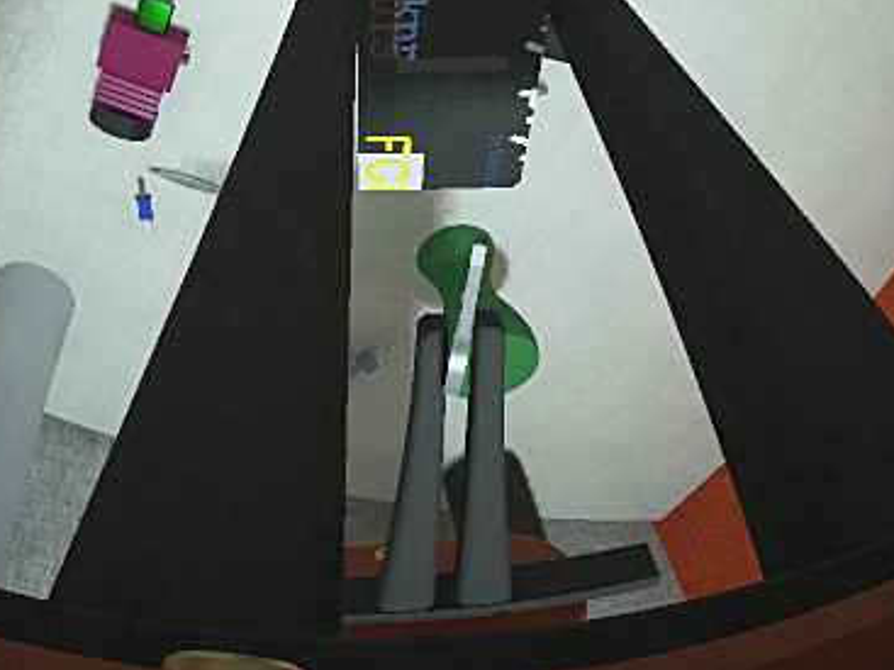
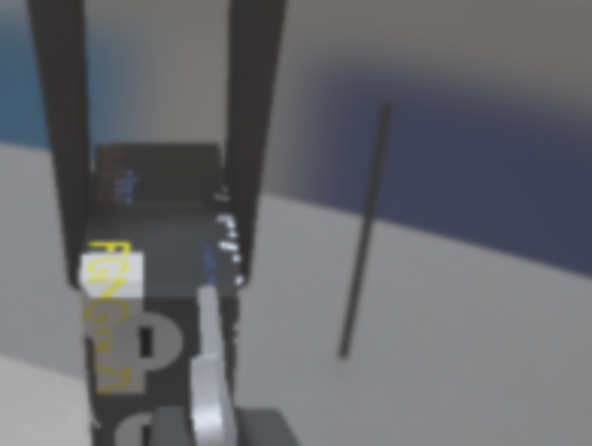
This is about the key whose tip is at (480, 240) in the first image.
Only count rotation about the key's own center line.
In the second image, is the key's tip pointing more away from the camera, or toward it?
Away
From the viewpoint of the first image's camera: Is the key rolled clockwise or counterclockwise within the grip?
Clockwise
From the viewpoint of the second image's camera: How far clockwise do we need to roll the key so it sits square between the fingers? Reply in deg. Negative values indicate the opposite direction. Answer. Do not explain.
+15
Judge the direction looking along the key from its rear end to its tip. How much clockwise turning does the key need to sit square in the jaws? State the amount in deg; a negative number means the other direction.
+15
